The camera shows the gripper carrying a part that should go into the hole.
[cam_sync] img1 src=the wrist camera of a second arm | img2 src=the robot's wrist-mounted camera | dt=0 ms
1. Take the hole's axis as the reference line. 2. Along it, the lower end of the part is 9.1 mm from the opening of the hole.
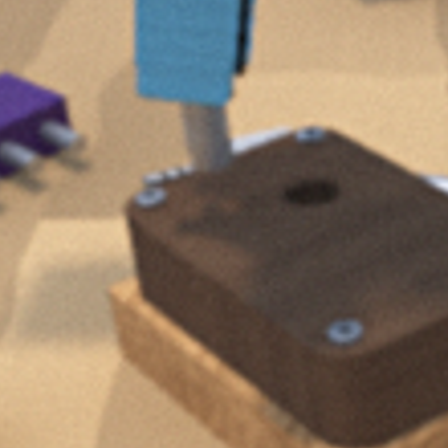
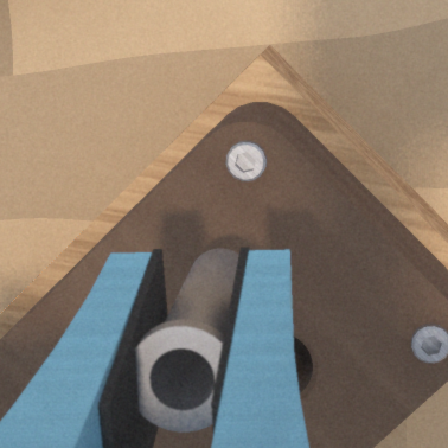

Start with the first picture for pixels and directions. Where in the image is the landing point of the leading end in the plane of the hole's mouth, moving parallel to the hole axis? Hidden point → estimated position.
(219, 208)

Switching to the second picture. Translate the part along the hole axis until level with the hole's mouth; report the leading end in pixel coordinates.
(230, 257)

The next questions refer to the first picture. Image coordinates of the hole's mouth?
(311, 191)

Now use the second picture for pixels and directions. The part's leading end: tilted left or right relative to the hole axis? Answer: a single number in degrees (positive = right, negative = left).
-1

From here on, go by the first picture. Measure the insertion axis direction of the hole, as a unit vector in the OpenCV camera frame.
[0.07, 0.73, 0.67]

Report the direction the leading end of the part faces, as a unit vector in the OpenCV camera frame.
[0.09, 0.75, 0.65]

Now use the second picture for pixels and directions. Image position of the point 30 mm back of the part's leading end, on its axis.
(187, 367)

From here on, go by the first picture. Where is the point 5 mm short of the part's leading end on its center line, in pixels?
(207, 135)

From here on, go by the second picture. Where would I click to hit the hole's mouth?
(275, 368)

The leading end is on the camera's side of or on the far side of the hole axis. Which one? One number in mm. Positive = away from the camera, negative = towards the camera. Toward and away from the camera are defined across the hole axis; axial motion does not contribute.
-12.6

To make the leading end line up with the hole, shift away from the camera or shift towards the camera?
away

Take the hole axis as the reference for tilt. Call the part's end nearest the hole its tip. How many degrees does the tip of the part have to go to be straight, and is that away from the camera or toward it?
2°, toward the camera

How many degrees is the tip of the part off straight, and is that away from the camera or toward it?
2°, away from the camera

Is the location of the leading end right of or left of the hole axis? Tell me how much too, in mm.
left, 10.0 mm

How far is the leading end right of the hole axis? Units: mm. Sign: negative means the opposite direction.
-10.0

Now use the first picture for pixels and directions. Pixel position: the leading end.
(212, 161)

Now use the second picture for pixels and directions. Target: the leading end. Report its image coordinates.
(221, 278)
